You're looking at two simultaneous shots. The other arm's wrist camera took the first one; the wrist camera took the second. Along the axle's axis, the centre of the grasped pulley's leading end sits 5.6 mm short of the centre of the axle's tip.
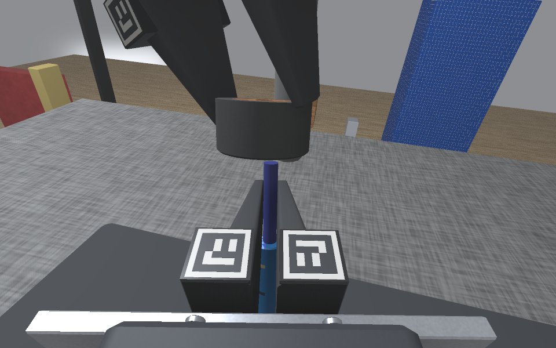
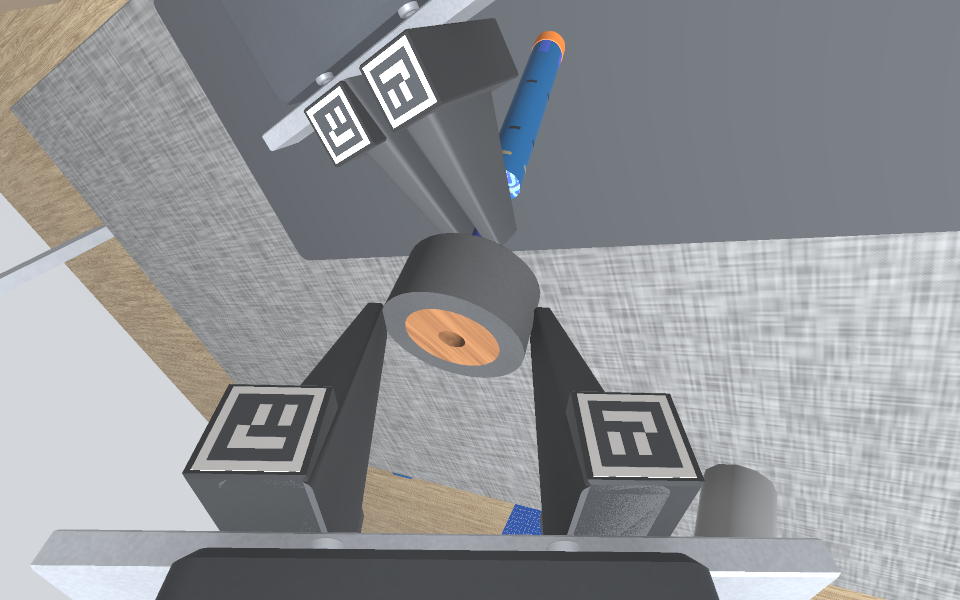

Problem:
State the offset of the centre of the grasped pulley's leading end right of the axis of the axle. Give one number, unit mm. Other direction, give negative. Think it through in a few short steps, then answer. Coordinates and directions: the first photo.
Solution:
Leading end at [263, 149], axle at [271, 162]
Gap along the axis ≈ 5.6 mm
Pushed straight on, it lands at [263, 162]
Its miss has a component of 8.0 px left
Scale that way ≈ 2.37 px/mm
Offset = 8.0 / 2.37 = 3.4 mm
Answer: -3.4
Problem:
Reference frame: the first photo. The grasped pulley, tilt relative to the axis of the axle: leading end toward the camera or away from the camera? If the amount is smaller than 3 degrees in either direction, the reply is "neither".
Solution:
neither
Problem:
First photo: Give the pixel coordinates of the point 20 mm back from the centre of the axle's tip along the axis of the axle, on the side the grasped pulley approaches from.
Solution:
[271, 114]
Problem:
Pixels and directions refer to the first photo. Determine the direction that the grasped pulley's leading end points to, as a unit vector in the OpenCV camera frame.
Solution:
[-0.04, 0.96, 0.29]
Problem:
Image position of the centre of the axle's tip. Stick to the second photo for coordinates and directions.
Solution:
[470, 268]
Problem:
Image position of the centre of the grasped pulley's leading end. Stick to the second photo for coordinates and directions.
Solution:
[473, 280]
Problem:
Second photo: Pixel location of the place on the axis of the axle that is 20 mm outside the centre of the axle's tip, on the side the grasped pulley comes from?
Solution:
[450, 324]
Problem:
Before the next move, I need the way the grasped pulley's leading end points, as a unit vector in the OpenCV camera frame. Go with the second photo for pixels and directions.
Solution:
[0.27, -0.78, 0.57]
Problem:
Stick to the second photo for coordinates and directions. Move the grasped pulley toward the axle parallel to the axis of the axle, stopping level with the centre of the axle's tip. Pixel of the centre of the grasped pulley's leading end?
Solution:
[478, 265]
